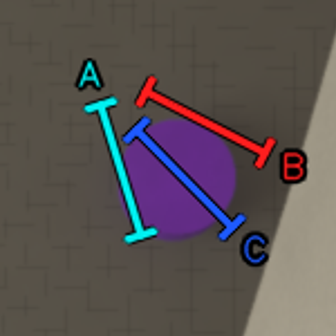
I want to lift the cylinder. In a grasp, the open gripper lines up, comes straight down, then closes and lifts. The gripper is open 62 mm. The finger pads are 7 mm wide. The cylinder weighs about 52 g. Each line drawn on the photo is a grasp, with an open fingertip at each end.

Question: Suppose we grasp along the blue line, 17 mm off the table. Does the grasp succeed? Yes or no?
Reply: Yes
